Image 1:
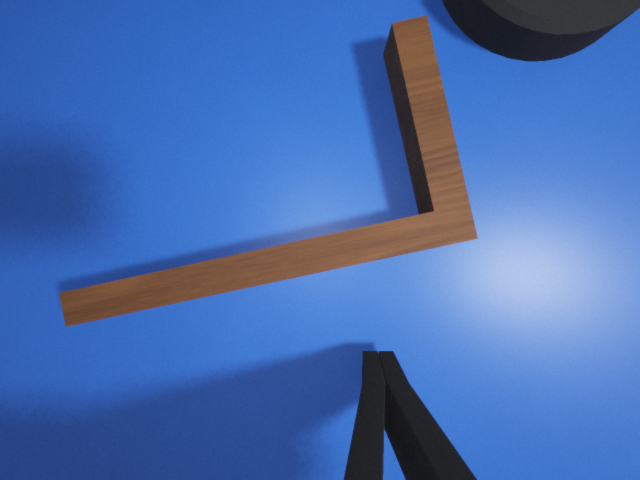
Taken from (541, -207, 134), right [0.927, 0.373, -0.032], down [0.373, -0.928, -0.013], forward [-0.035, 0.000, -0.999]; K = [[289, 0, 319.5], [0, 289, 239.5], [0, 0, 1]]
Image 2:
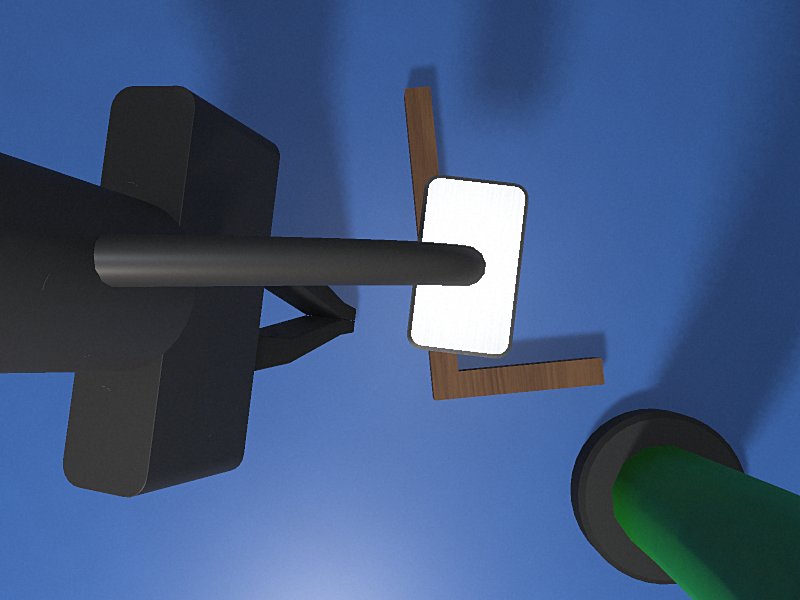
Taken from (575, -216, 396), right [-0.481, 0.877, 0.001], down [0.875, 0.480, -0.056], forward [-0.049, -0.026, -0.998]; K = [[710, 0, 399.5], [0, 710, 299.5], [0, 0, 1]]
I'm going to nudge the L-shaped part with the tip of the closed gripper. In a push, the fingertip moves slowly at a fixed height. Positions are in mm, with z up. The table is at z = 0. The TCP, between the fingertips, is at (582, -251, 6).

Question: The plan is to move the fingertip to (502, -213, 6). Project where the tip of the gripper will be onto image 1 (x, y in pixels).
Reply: (242, 222)

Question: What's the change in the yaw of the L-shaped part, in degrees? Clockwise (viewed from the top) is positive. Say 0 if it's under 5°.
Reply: 24

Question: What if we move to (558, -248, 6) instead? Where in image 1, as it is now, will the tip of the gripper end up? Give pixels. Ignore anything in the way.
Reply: (330, 344)

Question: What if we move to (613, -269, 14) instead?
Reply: (437, 450)

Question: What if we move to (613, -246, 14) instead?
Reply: (457, 397)

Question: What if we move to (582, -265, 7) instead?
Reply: (365, 402)

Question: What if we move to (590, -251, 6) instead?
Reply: (394, 379)

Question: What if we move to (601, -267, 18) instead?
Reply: (412, 442)
